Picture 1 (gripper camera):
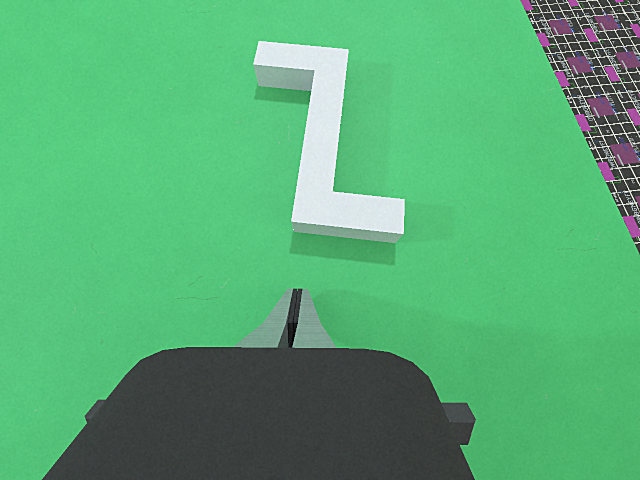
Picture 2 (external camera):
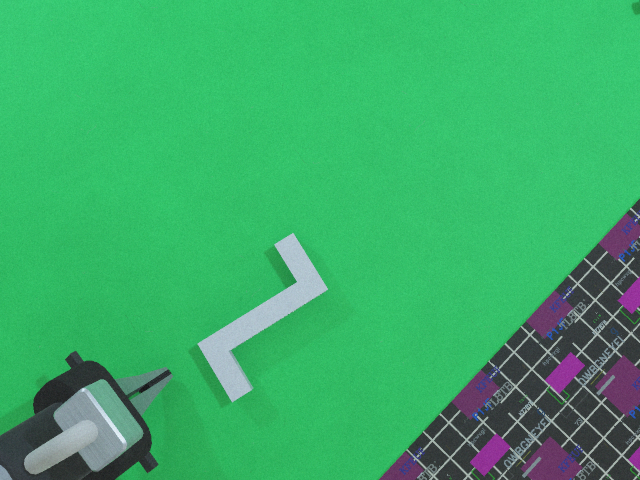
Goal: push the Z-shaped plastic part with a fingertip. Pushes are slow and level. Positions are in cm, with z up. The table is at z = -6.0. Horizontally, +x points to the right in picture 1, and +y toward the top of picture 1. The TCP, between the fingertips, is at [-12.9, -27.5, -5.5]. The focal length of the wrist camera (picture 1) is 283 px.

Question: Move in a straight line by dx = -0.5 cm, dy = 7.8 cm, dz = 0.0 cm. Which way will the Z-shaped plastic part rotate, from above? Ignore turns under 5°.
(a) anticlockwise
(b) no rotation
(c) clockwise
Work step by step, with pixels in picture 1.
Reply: The push goes from [298, 301] to [291, 160].
In picture 1, it goes mostly up.
The center of mass is at [322, 135].
The push's line passes left of the center of mass.
Pushing up, left of the center of mass, turns it clockwise.
Answer: c
